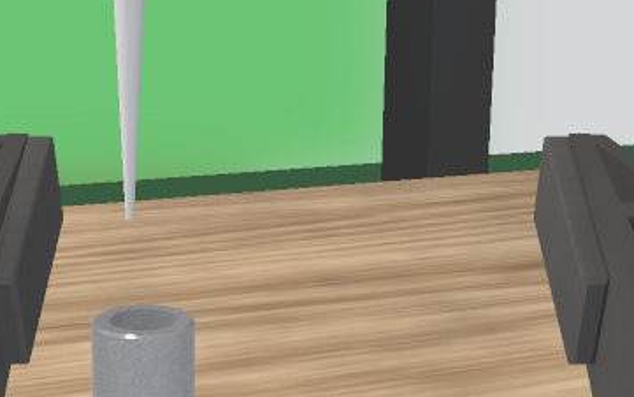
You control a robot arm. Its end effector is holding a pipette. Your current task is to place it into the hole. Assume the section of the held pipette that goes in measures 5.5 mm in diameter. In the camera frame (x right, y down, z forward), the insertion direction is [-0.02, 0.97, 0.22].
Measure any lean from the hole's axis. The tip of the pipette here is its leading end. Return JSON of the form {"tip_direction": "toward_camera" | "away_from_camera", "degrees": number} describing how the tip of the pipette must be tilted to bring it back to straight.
{"tip_direction": "toward_camera", "degrees": 3}

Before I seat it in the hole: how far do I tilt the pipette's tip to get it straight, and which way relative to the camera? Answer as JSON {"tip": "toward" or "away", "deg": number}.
{"tip": "toward", "deg": 3}

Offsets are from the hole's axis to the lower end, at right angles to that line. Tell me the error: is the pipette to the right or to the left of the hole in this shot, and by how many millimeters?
To the left, 1.7 millimeters

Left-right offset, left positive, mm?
1.7 mm

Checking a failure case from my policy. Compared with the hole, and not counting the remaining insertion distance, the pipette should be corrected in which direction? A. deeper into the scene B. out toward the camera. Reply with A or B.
B
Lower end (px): (129, 219)
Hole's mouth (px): (143, 319)
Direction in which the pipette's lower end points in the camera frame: [-0.03, 0.96, 0.27]
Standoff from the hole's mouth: 12.4 mm
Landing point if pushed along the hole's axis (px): (130, 306)
